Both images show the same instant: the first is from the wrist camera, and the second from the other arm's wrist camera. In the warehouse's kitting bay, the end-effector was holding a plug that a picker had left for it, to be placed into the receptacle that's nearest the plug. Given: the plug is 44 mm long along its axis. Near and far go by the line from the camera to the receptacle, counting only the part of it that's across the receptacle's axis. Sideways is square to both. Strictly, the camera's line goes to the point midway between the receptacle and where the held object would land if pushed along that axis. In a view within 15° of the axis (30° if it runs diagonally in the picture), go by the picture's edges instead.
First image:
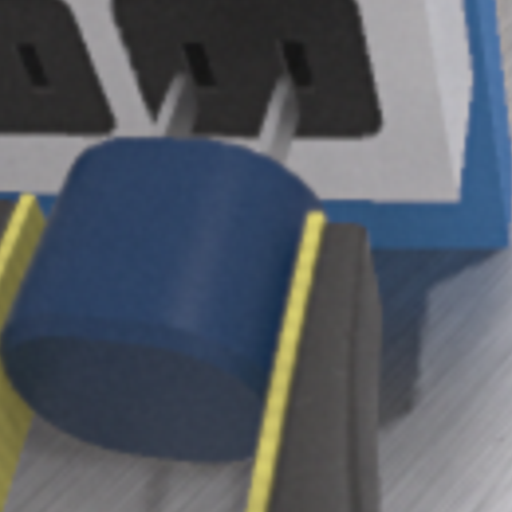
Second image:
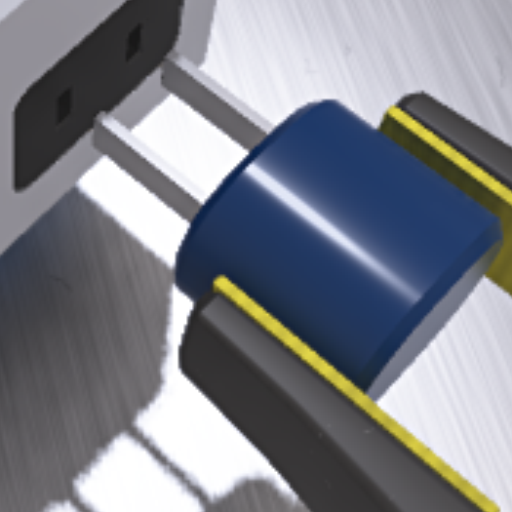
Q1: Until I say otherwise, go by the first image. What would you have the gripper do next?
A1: Roll the plug 3° counterclockwise, as seen from its back end. Then push it straight in.
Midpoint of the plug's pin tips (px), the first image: (238, 91)
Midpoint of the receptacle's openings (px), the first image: (246, 67)
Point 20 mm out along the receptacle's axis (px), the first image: (206, 189)
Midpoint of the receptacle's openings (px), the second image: (101, 74)
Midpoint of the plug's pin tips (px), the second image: (130, 95)
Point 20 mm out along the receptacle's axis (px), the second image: (226, 174)
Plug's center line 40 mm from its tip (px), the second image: (398, 305)
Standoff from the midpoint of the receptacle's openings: 4.6 mm
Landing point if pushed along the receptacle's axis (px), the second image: (102, 73)
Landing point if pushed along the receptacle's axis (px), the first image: (247, 65)
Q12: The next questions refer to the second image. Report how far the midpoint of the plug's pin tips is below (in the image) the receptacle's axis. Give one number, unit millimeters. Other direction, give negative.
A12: -0.3
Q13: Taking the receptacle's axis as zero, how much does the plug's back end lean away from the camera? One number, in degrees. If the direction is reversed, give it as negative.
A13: -1
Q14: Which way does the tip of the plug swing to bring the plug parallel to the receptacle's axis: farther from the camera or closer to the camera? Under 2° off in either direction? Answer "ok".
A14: ok
